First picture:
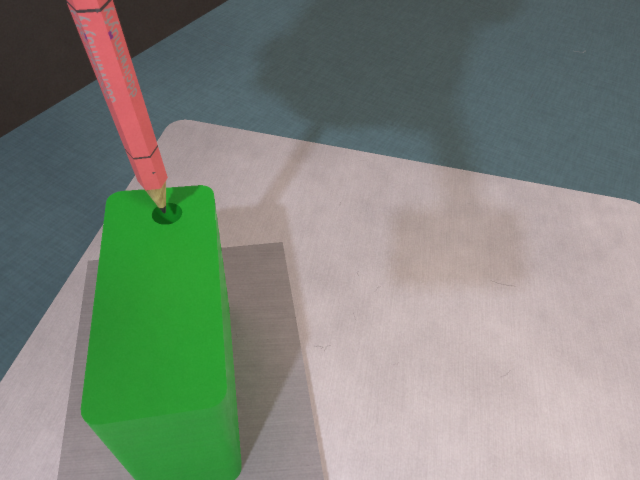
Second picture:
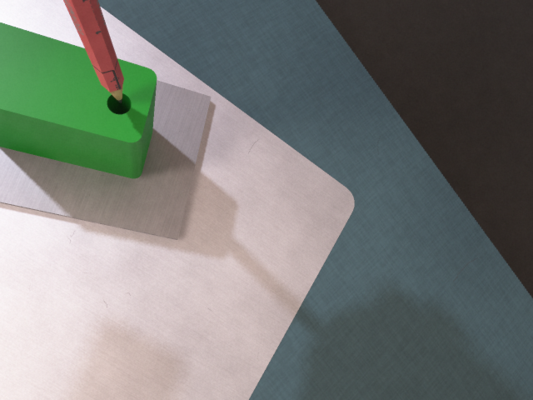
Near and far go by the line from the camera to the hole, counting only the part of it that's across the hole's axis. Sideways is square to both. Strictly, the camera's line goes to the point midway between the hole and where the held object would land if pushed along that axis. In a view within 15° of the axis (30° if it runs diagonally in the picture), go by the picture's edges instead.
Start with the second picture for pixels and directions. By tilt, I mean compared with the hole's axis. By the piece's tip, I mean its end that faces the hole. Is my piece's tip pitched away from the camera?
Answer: No.
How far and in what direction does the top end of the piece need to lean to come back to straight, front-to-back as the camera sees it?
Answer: 4° toward the camera
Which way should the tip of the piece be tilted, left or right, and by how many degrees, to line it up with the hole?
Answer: Left, 6 degrees
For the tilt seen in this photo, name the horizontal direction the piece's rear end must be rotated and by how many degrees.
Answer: Right, 6°
